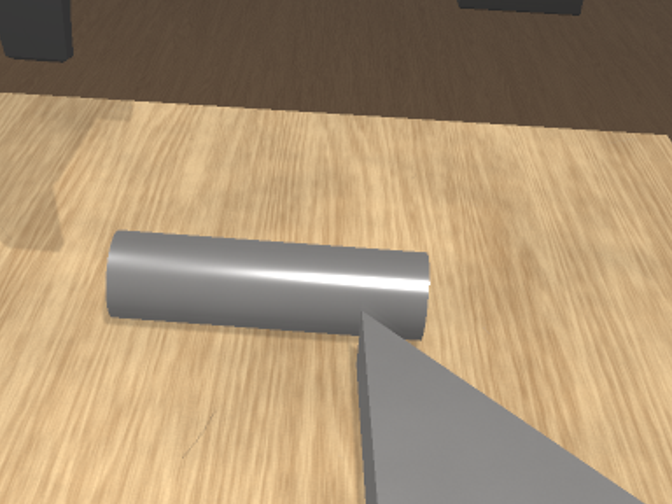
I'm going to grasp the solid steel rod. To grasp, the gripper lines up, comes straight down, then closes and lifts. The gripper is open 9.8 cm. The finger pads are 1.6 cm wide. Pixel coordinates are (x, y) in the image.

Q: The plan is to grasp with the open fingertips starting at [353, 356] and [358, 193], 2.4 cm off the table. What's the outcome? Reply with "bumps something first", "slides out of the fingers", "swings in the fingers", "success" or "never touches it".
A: slides out of the fingers
